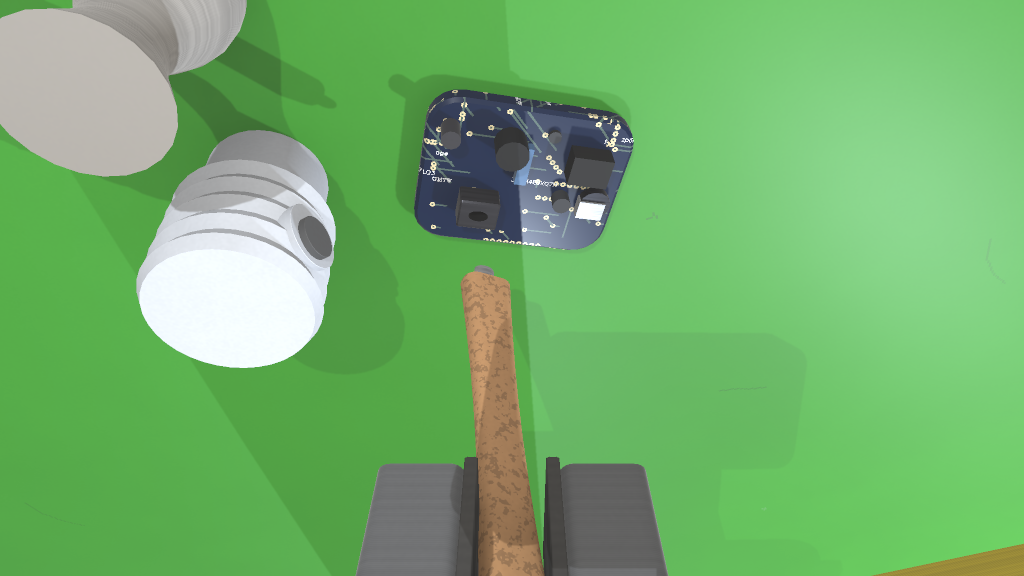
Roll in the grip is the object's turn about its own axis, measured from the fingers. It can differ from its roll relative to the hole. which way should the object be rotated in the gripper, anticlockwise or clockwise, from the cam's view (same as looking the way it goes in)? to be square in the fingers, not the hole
anticlockwise
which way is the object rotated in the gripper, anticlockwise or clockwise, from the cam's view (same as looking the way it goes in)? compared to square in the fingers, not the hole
clockwise
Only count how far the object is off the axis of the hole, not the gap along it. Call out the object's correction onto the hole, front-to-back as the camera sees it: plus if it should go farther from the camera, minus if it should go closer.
+1 mm
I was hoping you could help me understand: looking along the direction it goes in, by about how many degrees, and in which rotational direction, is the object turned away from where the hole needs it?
13° clockwise
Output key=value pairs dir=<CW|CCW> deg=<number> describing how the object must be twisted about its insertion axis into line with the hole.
dir=CCW deg=13
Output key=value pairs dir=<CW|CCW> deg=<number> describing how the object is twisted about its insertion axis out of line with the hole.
dir=CW deg=13
